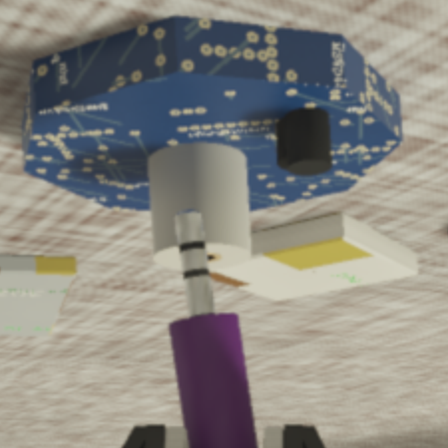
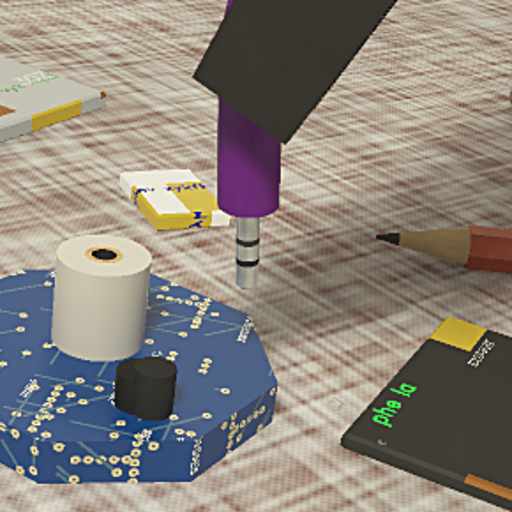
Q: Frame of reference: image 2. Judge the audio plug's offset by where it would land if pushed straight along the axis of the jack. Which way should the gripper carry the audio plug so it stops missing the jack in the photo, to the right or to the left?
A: It should carry it to the left.

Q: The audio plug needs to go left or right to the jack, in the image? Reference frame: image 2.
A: Left

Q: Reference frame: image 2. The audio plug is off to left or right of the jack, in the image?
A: Right

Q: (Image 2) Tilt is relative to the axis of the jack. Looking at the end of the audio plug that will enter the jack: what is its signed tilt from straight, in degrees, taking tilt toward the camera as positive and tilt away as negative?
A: -4°

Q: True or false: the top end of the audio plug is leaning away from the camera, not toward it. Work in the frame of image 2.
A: False

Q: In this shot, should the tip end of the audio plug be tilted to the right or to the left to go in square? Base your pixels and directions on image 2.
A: It should be tilted to the left.

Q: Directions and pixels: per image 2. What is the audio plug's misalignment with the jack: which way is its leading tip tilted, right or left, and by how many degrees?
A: Right, 6 degrees

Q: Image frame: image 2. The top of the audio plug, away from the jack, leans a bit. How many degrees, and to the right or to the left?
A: 6° to the left

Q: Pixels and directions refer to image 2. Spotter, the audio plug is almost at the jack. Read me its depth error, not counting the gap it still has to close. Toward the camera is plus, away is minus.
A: +5.9 mm

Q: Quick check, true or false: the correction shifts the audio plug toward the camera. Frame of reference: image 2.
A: False
